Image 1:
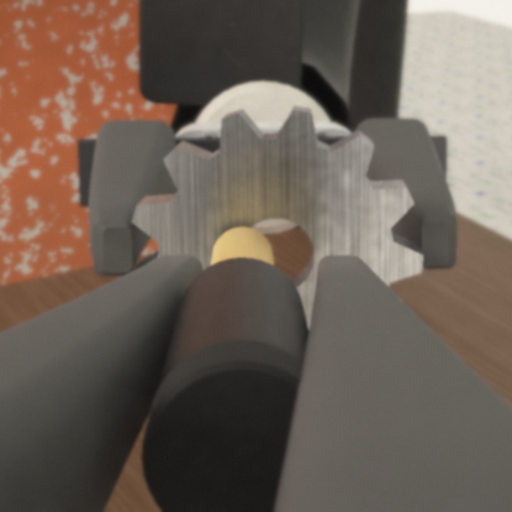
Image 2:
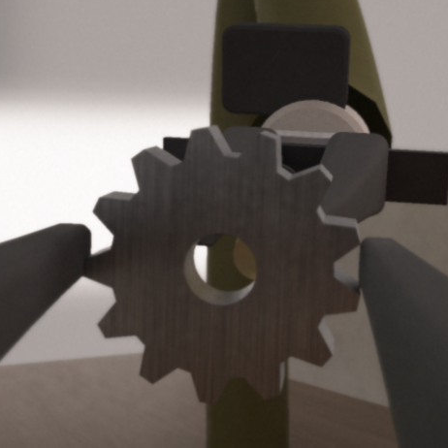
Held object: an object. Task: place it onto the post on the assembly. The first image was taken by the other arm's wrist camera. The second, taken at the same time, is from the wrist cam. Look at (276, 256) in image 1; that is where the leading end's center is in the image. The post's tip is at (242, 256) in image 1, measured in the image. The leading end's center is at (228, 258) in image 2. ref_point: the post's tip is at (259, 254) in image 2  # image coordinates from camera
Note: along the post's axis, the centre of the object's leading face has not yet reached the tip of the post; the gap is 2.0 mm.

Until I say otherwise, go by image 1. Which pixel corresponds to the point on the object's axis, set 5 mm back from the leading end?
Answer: (277, 249)

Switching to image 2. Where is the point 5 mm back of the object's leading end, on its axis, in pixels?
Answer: (224, 263)

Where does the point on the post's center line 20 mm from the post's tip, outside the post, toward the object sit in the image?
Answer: (253, 281)

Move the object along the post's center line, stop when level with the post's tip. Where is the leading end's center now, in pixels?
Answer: (229, 255)

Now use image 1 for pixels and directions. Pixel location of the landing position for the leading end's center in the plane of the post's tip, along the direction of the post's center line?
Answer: (276, 258)

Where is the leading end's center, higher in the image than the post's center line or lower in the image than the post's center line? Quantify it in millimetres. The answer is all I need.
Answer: 0 mm

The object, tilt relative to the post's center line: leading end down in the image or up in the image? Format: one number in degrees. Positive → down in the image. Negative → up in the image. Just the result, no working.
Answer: 1
